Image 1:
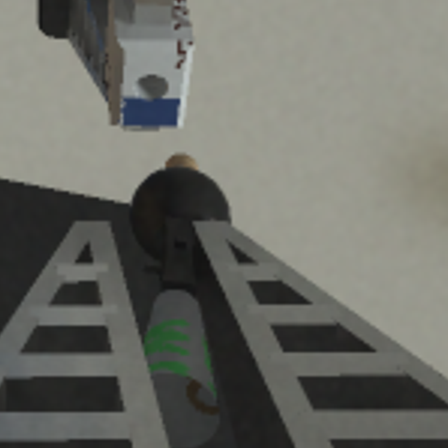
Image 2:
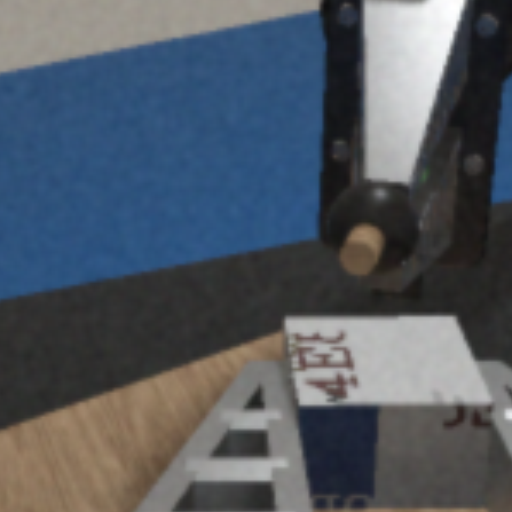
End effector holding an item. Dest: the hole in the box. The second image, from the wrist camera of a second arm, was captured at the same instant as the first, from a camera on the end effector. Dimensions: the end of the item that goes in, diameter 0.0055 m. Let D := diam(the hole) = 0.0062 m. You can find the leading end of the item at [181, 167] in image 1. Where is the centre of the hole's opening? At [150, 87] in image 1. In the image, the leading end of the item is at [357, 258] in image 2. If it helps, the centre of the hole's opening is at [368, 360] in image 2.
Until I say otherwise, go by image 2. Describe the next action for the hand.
Tilt the item's back end 14 degrees left and 15 degrees towards the camera, pivoting on its leading end. Shift the item 2.6 mm left and 1.9 mm away from the camera. Then guide it straight in.
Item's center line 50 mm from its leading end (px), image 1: [175, 361]
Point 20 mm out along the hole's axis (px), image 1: [162, 164]
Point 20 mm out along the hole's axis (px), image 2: [346, 282]
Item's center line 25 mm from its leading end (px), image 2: [380, 213]
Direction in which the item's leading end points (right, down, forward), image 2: [-0.29, 0.14, -0.95]
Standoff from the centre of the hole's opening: 22.6 mm
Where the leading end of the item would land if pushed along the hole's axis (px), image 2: [384, 343]
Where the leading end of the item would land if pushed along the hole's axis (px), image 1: [165, 80]
